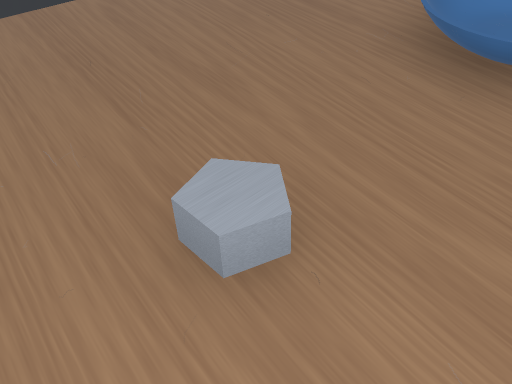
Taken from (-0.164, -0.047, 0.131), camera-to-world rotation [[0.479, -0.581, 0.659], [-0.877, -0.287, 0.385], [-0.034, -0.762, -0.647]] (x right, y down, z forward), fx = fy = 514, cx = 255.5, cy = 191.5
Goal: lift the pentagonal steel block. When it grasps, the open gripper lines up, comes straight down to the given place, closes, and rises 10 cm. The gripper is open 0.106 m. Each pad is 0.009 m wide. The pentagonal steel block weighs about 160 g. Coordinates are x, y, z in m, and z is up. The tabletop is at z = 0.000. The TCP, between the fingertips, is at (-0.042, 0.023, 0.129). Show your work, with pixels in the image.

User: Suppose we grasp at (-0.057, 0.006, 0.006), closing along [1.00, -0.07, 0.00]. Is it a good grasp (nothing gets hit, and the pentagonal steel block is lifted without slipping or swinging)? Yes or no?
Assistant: Open fingertips: (183, 366) and (351, 161)
Their height above the table: 0.006 m
Way in: clear.
The fingers overlap it by 0.014 m from their tips.
They meet a corner or a slope.
That's too steep for friction to hold.
Answer: No
